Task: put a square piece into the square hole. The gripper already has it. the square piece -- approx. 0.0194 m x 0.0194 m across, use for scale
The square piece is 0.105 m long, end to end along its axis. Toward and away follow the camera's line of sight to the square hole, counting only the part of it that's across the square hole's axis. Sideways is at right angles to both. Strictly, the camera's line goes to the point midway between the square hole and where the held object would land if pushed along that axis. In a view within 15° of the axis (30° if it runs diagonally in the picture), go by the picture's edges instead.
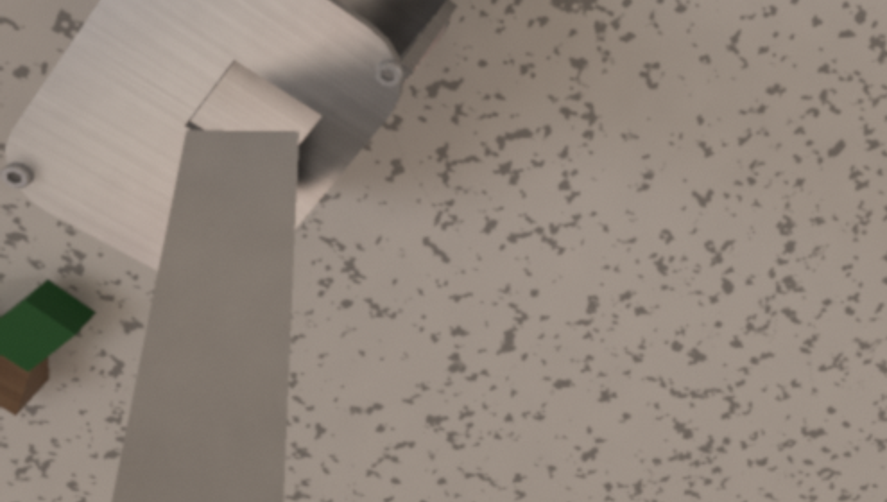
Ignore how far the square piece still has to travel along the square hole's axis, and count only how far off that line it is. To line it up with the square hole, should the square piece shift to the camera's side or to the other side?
the camera's side
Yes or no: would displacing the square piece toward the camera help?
Yes
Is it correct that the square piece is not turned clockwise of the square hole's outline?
Yes
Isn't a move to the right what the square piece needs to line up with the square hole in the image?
No
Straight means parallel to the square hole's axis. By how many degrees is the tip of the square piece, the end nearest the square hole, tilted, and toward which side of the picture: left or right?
20.2° to the left
